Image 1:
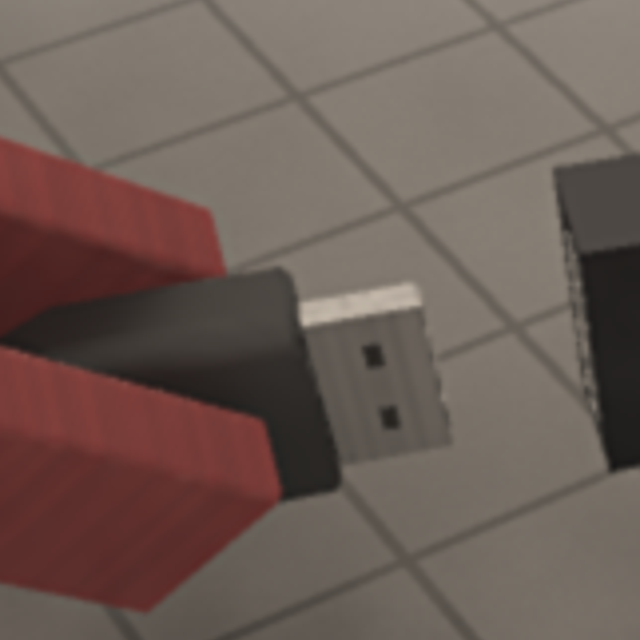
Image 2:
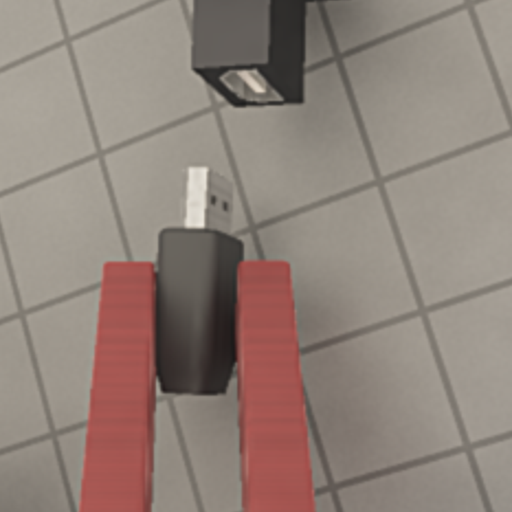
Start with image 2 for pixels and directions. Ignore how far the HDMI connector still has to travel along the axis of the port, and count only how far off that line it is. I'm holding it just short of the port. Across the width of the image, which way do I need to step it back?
To the right.

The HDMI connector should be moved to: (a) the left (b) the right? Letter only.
b

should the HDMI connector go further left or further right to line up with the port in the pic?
further right

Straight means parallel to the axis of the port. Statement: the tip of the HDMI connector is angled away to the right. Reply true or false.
true

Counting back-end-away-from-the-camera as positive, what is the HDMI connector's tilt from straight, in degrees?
3 degrees

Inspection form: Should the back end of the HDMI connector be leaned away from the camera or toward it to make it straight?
The back end should be leaned 3° toward the camera.

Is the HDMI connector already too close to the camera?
No
